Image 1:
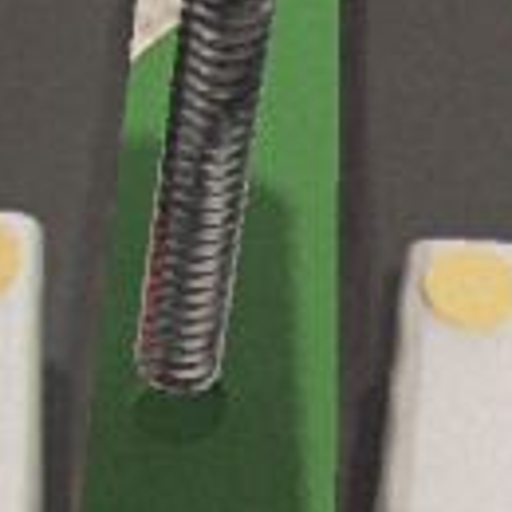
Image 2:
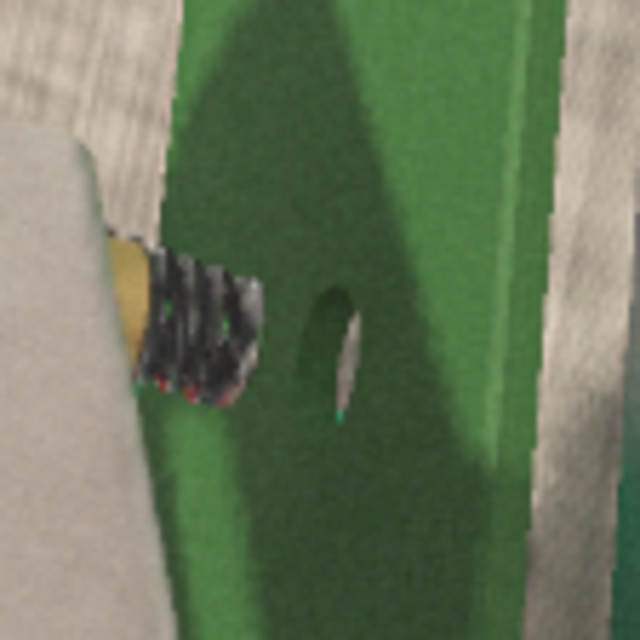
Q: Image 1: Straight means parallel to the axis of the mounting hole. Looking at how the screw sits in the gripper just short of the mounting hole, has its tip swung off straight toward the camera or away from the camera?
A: Its tip has swung 7.3° toward the camera.

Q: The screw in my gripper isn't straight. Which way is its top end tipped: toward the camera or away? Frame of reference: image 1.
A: Away from the camera.

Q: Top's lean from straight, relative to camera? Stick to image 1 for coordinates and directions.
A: 7.3° away from the camera.

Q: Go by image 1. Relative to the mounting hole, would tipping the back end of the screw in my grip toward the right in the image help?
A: No
